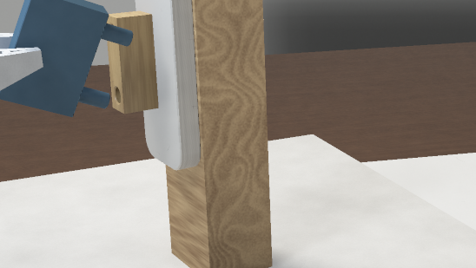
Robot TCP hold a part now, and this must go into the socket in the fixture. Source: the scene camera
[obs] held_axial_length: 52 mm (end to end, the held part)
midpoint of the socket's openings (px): (114, 64)
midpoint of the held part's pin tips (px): (119, 70)
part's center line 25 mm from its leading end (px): (69, 56)
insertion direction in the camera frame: [0.84, -0.16, 0.52]
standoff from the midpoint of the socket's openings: 7.5 mm
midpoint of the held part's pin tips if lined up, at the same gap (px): (100, 66)
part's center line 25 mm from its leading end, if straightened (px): (69, 77)
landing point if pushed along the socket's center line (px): (133, 68)
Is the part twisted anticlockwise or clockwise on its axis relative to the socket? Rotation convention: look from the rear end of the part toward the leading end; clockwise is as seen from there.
clockwise
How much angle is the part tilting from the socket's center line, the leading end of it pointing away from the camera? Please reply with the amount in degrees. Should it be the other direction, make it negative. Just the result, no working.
-3
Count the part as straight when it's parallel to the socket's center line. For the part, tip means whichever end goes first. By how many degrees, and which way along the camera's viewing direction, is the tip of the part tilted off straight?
3° toward the camera
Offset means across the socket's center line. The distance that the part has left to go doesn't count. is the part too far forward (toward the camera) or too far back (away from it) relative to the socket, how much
too far forward, 26.1 mm
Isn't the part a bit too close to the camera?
Yes
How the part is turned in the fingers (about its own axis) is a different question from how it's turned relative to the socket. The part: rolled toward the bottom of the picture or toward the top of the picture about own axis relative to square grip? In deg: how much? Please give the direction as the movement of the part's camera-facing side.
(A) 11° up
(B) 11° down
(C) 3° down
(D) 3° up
C
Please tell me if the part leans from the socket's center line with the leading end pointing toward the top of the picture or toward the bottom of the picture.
down
